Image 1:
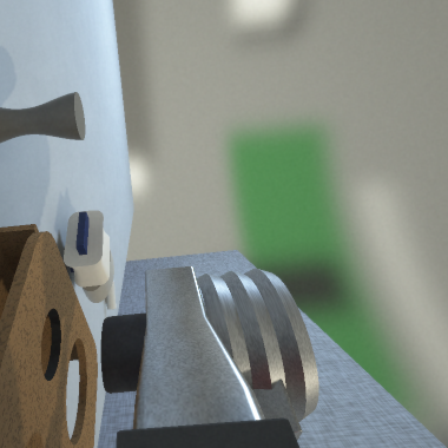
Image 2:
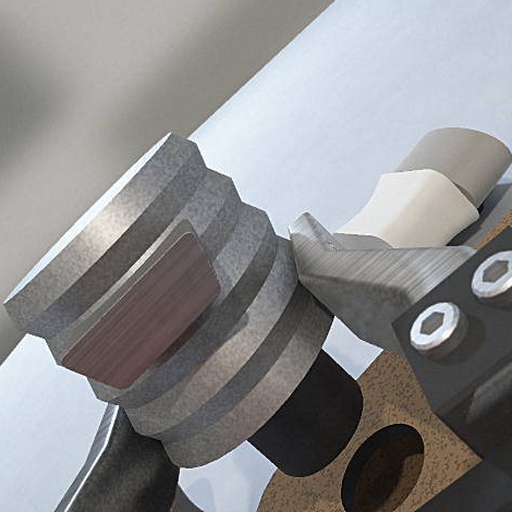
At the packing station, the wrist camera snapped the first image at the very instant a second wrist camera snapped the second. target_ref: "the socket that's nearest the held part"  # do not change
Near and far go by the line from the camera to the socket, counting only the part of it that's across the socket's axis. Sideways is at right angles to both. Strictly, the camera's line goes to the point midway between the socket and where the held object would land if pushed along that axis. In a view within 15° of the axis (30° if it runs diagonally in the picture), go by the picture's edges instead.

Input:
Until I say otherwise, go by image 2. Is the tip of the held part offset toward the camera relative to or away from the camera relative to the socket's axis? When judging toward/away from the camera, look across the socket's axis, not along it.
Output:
toward
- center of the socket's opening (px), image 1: (52, 342)
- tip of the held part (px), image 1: (106, 353)
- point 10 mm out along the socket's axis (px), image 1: (76, 340)
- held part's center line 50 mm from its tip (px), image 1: (232, 340)
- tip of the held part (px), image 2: (321, 427)
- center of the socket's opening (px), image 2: (381, 470)
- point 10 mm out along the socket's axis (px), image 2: (353, 444)
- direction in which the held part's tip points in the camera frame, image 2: [0.70, 0.69, 0.18]
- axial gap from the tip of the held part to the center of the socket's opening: 23.0 mm
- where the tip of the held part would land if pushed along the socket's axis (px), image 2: (389, 488)
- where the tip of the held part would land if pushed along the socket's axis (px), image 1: (48, 358)
